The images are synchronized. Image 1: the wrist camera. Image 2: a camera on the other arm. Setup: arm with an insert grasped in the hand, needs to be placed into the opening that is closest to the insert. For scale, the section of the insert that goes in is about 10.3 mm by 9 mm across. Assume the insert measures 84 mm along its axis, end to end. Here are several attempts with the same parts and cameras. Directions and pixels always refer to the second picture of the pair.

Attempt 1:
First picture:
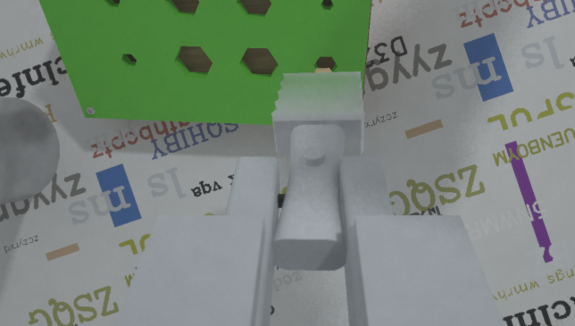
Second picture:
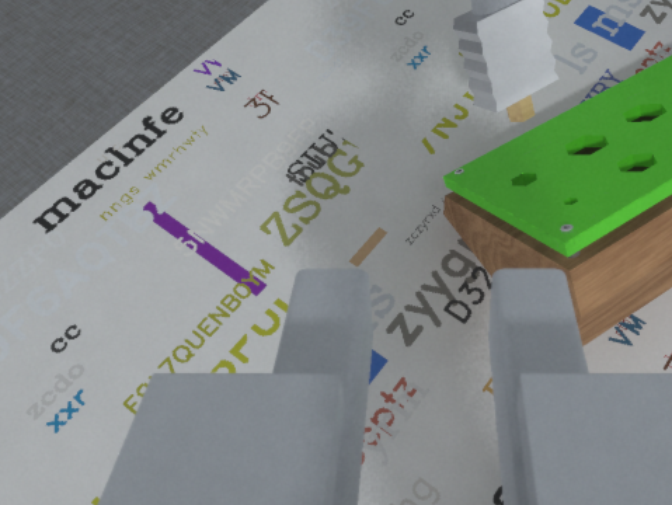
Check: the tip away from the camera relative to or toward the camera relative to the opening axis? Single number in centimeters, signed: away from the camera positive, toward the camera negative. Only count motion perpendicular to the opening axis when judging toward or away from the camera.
-0.8
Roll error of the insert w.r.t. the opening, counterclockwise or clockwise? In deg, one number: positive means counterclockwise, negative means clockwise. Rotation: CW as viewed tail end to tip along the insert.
+3.5
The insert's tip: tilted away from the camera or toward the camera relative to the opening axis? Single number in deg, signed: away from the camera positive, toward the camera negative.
+1.8
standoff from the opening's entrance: 2.9 cm

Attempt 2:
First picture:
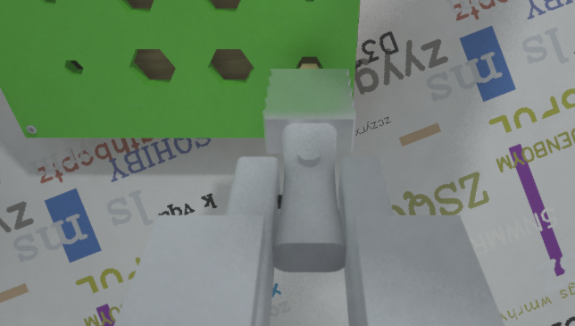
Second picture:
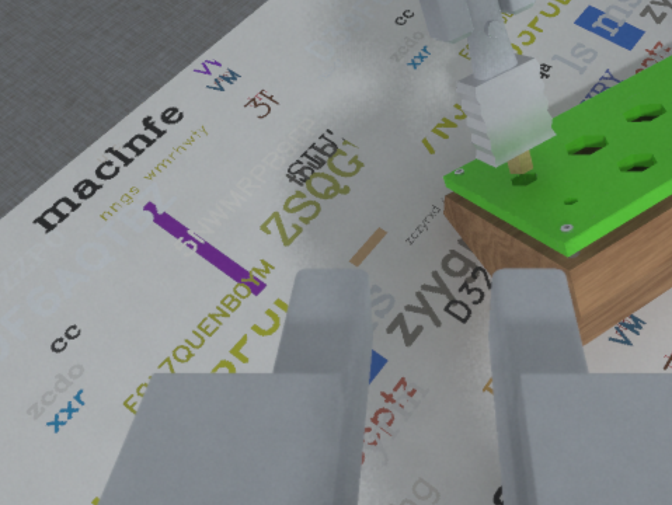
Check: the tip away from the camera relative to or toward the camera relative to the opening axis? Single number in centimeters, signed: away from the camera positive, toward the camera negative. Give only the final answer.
0.0
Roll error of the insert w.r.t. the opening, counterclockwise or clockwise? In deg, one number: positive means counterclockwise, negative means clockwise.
0.0
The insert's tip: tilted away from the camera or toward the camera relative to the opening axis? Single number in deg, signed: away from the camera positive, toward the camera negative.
0.0
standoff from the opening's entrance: 0.5 cm

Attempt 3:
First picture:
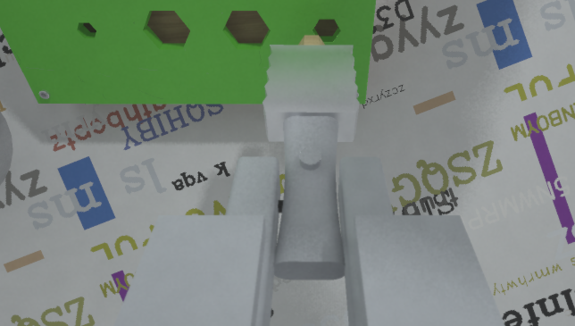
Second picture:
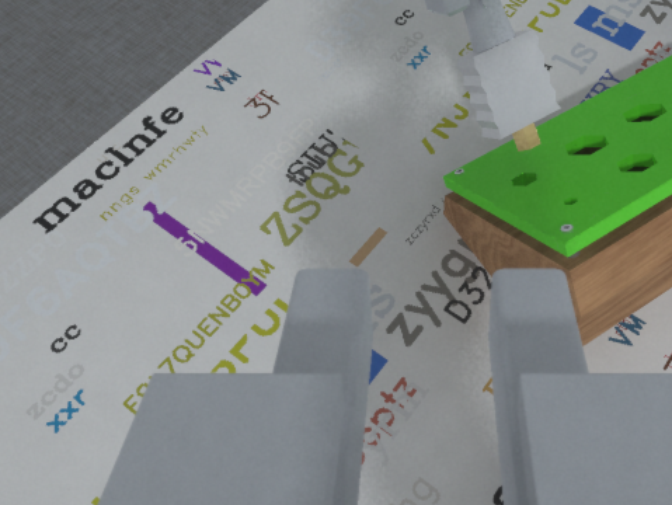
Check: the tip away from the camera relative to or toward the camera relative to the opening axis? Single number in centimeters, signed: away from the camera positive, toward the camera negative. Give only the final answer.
+0.3
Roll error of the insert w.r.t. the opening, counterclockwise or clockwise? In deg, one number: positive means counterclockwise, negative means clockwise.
0.0
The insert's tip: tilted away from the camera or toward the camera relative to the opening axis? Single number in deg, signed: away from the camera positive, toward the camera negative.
-8.7
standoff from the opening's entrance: 1.2 cm

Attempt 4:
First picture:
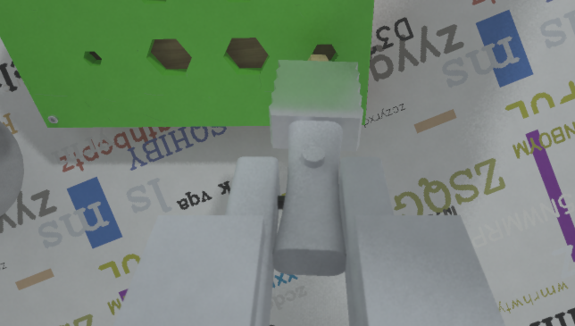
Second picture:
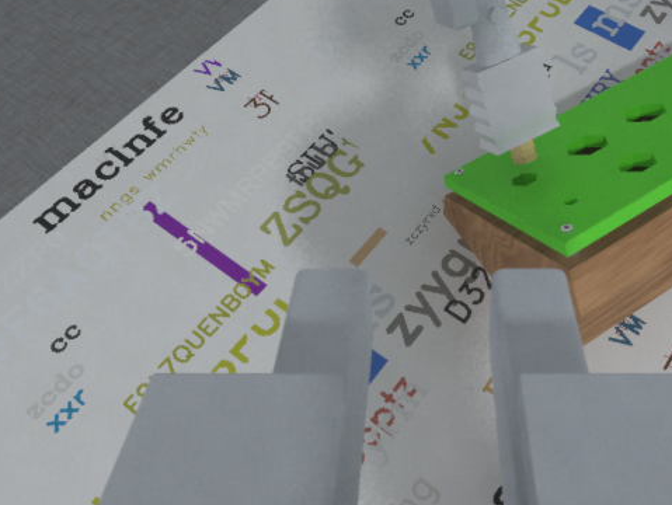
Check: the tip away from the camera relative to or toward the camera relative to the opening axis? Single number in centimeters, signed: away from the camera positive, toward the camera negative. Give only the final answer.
+0.1
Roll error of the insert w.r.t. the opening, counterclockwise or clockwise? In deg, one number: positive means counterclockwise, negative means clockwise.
-2.1
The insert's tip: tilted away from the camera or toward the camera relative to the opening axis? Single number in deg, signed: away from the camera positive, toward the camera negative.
-2.5
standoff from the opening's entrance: 0.8 cm

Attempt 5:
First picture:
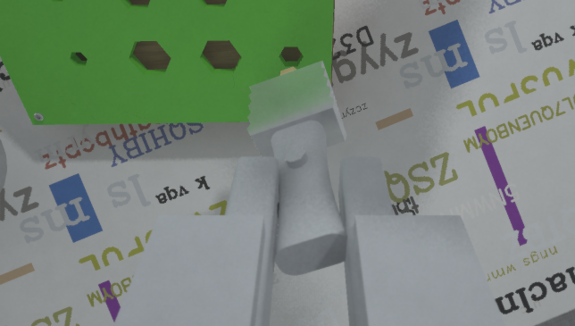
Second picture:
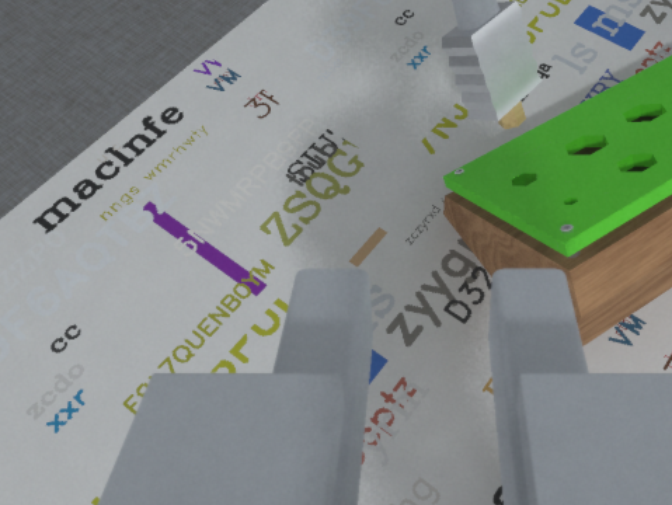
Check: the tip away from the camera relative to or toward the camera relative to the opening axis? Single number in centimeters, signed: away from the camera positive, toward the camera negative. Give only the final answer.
-0.3
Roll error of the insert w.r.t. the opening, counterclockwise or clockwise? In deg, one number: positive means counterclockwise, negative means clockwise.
+18.7
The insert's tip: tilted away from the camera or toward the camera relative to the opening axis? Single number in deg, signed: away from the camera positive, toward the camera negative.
+3.1
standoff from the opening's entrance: 2.5 cm

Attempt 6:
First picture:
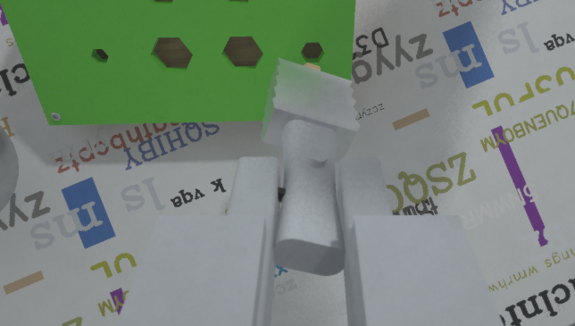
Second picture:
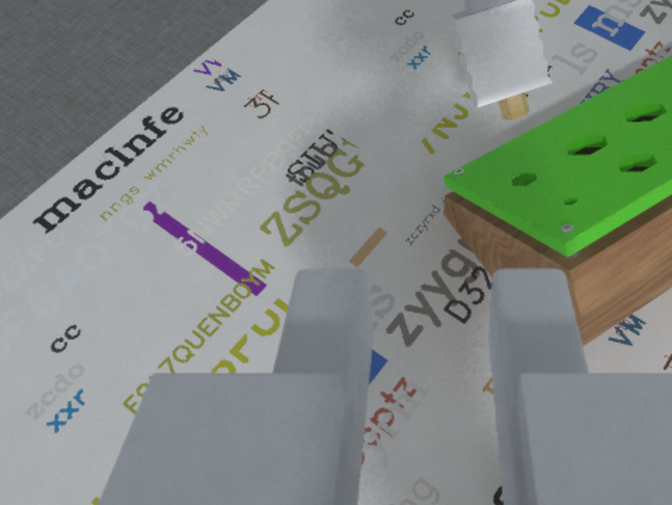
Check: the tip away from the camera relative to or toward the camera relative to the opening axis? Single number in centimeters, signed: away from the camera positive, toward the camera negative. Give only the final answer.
0.0
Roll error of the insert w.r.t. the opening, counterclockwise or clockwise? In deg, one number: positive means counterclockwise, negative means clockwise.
-19.2
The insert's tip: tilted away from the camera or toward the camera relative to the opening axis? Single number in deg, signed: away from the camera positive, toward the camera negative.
-4.4
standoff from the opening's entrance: 2.7 cm
